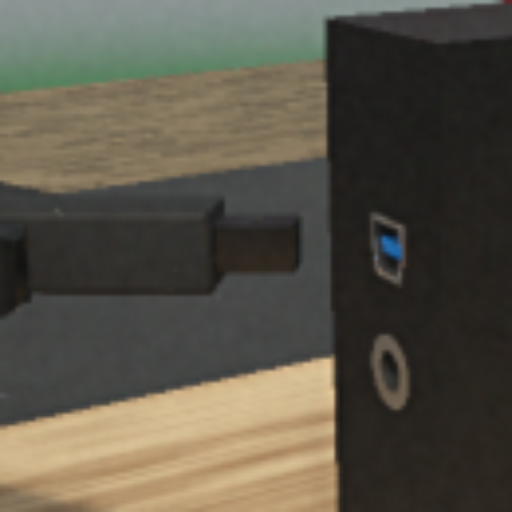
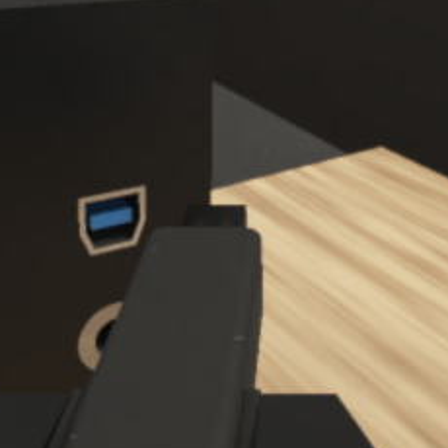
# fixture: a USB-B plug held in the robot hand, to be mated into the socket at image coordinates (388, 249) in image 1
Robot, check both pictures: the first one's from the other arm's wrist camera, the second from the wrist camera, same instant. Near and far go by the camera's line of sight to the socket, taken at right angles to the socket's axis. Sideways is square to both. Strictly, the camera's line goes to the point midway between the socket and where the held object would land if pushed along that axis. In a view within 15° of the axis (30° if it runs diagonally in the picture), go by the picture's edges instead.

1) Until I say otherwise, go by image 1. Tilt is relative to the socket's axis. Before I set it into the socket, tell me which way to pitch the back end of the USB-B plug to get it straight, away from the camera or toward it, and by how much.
Toward the camera by 31.6°
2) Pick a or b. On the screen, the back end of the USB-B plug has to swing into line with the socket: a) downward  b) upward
a
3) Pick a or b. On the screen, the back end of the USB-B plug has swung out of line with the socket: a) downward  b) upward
b
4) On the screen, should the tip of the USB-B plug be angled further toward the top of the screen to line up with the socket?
Yes
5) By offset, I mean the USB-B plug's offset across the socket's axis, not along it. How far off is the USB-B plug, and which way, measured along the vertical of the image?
2.8 mm toward the top
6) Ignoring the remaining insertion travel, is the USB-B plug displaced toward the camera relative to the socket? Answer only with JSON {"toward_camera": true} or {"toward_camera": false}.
{"toward_camera": true}
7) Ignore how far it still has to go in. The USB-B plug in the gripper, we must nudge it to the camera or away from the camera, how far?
Away from the camera, 9.8 mm.
